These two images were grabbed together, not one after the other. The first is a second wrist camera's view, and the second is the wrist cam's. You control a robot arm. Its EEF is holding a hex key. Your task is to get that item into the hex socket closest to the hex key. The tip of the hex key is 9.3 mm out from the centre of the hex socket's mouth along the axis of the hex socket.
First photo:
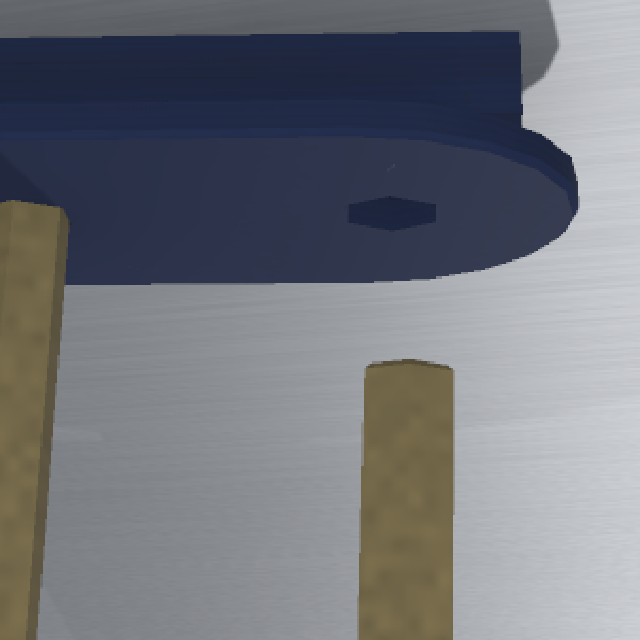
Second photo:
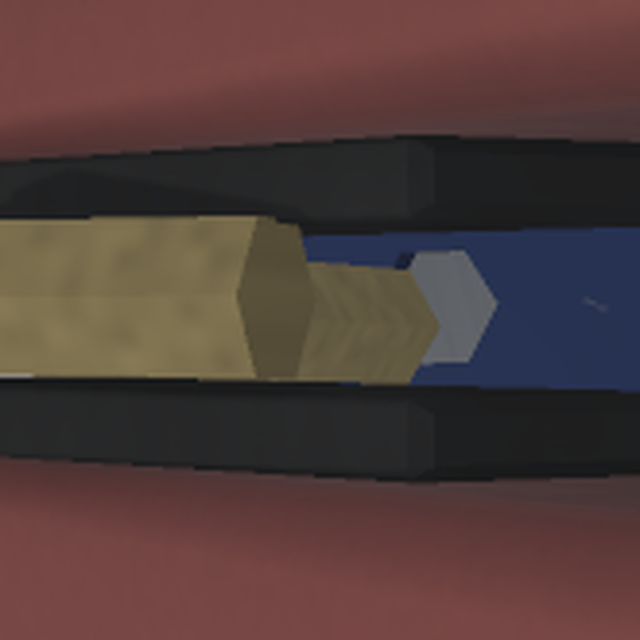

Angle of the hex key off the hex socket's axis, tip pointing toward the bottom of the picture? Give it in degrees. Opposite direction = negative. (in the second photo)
+1
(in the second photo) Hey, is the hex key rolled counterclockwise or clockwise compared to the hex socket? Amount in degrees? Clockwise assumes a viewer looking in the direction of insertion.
Clockwise, 3 degrees
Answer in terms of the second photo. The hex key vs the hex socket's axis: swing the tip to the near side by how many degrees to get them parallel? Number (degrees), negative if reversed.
-2
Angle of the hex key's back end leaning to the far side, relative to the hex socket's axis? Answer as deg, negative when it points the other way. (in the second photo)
+2
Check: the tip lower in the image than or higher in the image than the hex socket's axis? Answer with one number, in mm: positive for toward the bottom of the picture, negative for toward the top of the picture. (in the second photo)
+0.9
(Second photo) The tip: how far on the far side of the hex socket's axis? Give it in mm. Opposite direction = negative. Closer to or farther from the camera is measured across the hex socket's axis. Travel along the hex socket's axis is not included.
-1.2
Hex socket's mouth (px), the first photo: [391, 213]
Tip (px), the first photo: [408, 369]
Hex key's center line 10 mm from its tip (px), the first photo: [405, 560]
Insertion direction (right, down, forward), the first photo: [0.01, -0.90, 0.44]
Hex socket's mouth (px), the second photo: [434, 307]
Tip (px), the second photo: [381, 326]
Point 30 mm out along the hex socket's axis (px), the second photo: [146, 302]
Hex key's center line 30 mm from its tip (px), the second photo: [39, 309]
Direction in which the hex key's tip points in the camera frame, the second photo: [0.59, 0.03, 0.81]
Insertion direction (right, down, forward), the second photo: [0.57, 0.01, 0.82]
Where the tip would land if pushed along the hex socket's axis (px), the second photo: [459, 327]
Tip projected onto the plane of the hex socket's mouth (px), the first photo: [407, 206]
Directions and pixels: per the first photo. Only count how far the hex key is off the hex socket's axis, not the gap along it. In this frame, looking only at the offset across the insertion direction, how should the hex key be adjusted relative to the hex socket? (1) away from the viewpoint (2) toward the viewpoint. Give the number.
1
